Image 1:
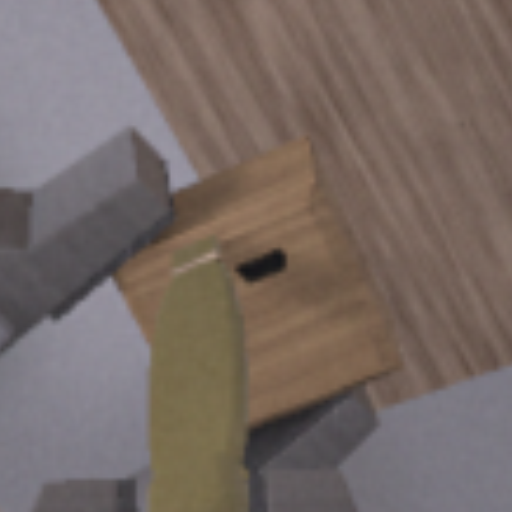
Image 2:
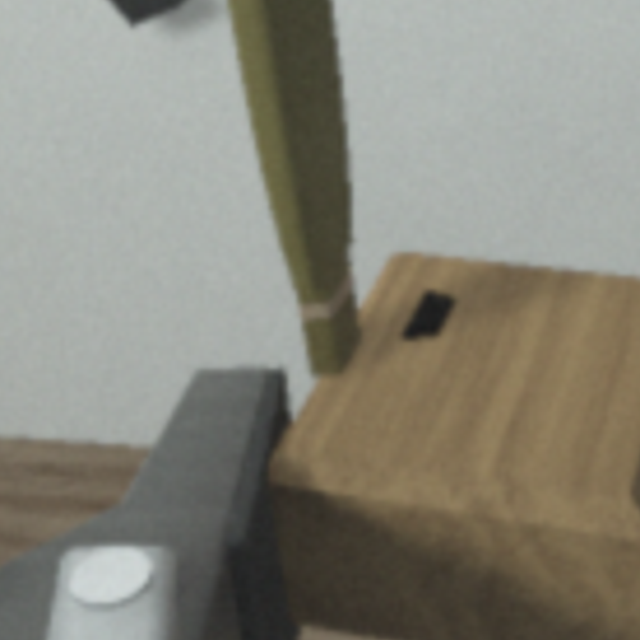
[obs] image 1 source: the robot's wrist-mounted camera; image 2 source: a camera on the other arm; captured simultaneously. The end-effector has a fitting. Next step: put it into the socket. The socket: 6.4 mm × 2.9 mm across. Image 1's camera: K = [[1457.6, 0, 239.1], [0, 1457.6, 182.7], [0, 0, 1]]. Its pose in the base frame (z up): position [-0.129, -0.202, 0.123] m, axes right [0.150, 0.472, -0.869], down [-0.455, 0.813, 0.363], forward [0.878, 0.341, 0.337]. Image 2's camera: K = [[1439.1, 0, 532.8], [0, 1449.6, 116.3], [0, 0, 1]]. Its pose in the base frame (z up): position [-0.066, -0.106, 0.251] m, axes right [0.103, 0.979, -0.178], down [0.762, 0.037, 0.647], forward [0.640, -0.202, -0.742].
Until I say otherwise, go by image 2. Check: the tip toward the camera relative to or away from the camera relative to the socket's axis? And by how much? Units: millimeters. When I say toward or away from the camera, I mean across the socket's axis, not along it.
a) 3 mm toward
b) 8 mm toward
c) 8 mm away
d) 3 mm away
a
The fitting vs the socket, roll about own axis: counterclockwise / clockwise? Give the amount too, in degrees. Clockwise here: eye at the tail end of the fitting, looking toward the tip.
counterclockwise, 1°
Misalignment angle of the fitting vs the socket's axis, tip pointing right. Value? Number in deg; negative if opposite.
0
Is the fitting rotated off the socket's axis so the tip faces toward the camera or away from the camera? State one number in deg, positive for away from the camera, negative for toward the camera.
-1
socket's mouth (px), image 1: (262, 266)
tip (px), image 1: (197, 250)
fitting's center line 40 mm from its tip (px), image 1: (198, 437)
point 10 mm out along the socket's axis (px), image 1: (265, 307)
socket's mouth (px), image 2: (430, 315)
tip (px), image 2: (338, 355)
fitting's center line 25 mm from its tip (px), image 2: (290, 49)
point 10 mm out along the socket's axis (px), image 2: (416, 206)
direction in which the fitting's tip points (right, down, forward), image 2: [0.06, 0.88, 0.48]
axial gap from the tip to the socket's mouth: 0 mm
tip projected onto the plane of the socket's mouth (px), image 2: (338, 357)
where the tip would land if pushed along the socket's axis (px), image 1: (197, 249)
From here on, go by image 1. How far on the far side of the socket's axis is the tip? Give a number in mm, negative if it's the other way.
-2
